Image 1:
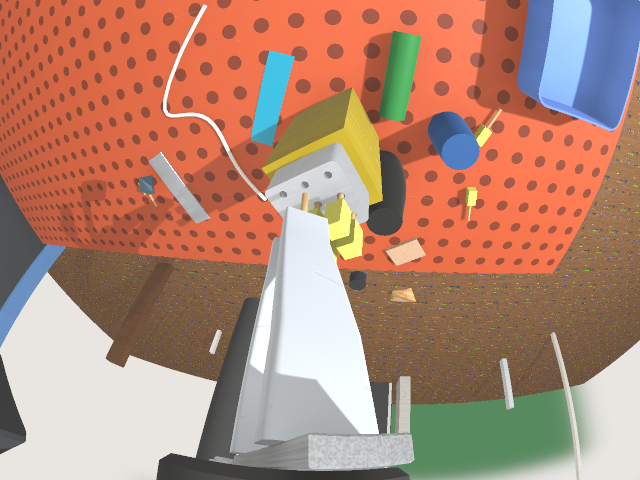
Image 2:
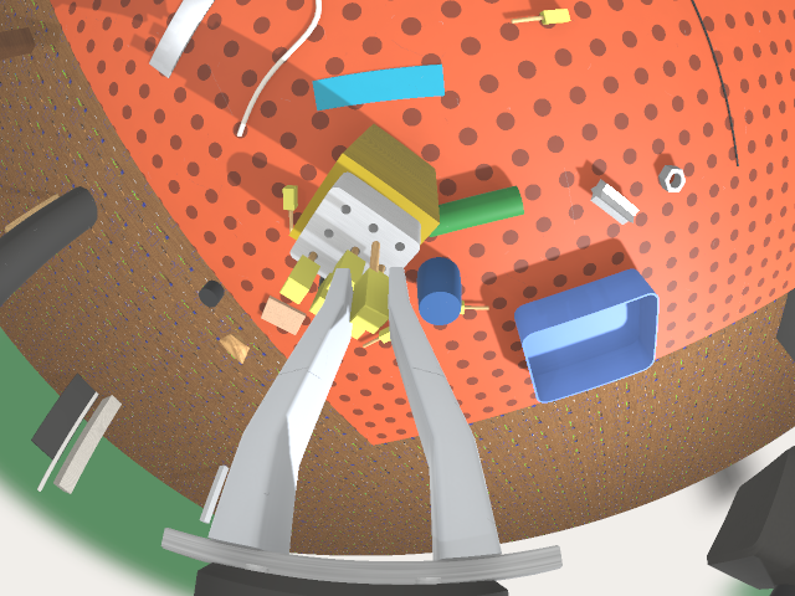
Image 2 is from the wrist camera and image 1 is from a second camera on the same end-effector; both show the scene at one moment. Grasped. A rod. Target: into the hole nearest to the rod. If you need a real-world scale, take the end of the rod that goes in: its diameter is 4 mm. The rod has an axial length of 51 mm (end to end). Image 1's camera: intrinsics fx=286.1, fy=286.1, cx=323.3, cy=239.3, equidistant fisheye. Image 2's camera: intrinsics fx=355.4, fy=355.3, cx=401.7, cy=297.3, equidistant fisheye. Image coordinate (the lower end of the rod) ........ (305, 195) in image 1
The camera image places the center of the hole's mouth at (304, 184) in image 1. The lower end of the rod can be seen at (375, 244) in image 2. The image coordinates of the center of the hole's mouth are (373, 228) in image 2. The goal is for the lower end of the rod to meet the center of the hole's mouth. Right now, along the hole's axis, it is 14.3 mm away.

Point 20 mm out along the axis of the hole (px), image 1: (298, 203)
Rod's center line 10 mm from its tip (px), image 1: (304, 204)
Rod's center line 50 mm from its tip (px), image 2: (369, 319)
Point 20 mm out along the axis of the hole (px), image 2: (367, 245)
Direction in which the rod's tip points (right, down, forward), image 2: [-0.01, -0.68, 0.74]
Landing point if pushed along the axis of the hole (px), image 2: (379, 232)
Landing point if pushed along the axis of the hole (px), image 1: (309, 182)
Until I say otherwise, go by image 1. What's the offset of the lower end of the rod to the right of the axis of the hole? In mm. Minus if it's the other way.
2.4
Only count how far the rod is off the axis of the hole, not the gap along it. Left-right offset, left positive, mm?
-2.4 mm
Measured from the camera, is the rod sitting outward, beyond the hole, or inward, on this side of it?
Inward
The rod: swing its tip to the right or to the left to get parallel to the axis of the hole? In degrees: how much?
Right, 7°
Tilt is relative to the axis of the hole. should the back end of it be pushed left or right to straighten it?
left
